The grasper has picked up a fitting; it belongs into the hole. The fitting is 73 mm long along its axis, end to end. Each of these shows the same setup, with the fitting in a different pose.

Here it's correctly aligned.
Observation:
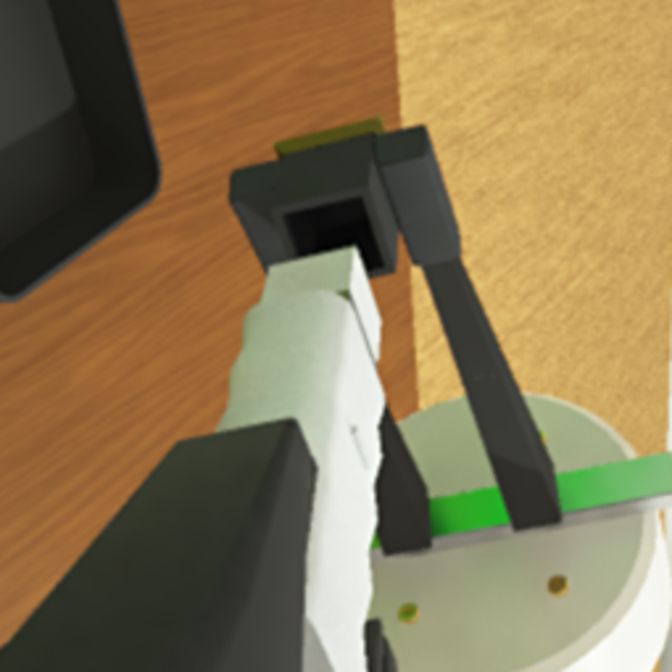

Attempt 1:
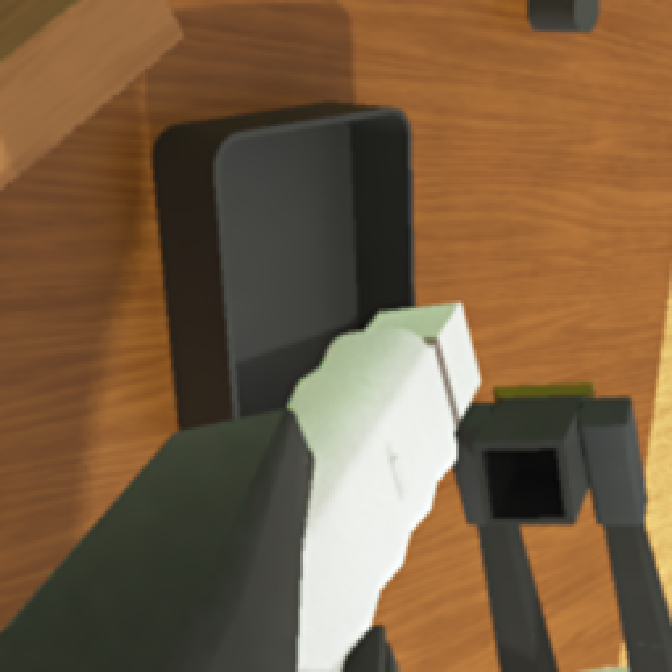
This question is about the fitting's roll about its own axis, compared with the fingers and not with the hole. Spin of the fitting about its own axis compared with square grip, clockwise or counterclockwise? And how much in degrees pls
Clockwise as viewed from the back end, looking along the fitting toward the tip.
Counterclockwise, 2 degrees
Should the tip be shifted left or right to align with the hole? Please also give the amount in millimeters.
Right, 10.6 mm
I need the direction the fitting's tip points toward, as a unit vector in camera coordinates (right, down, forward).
[0.27, -0.44, 0.86]

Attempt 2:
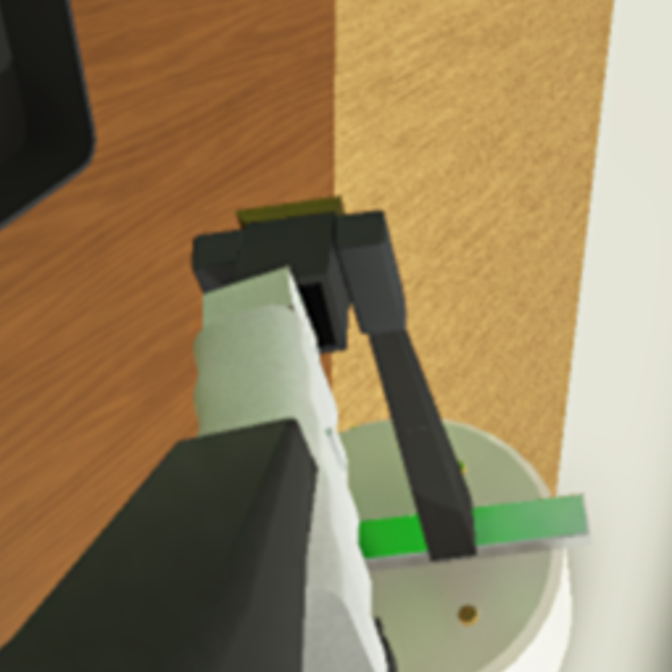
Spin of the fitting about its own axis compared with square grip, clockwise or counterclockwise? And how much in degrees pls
0 degrees
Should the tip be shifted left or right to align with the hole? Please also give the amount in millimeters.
Right, 4.8 mm
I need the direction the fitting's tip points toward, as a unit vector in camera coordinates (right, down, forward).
[-0.18, -0.51, 0.84]

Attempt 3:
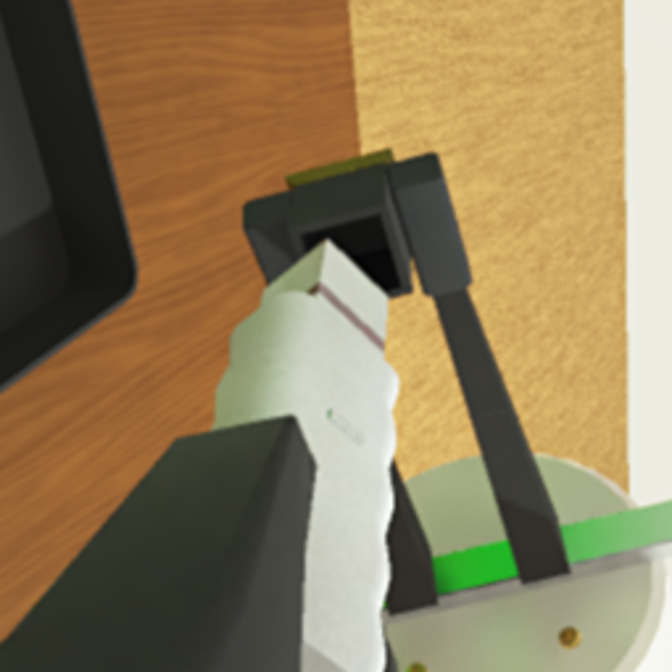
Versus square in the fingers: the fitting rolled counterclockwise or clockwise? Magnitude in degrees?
Counterclockwise, 26 degrees
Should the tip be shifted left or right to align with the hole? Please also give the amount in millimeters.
Right, 3.5 mm
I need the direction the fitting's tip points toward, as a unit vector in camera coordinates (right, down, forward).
[0.00, -0.57, 0.82]

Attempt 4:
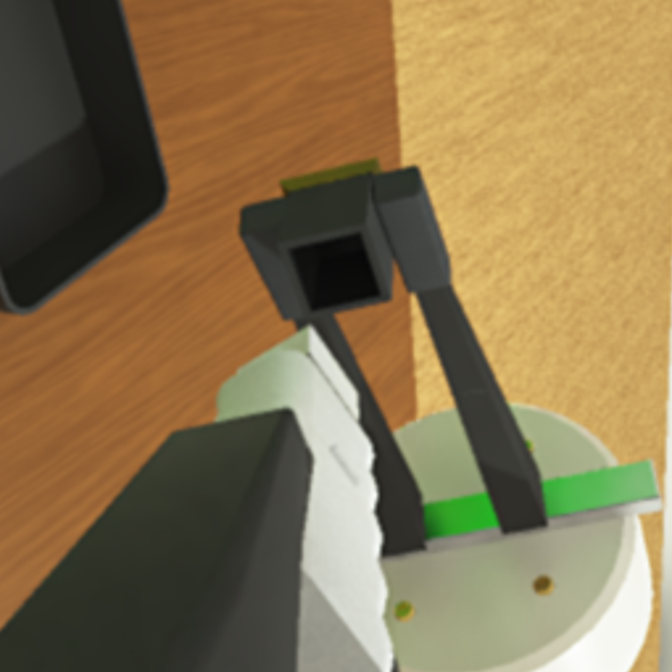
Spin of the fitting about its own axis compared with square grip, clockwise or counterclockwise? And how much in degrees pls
Counterclockwise, 15 degrees
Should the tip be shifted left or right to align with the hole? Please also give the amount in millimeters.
Right, 3.2 mm
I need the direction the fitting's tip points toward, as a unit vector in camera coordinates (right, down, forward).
[-0.10, -0.36, 0.93]

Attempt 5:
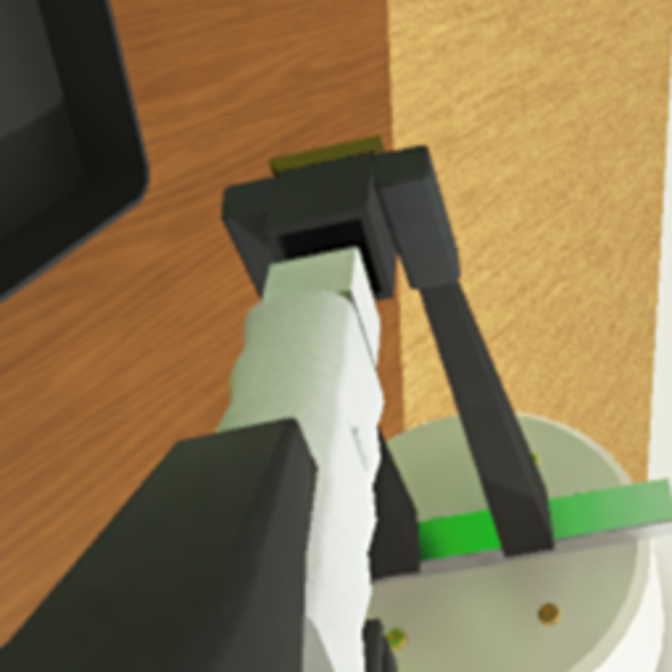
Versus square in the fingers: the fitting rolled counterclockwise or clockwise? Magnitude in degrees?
Clockwise, 1 degree
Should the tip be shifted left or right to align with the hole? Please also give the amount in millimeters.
Left, 0.1 mm
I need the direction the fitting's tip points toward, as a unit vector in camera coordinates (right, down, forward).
[0.00, -0.57, 0.82]
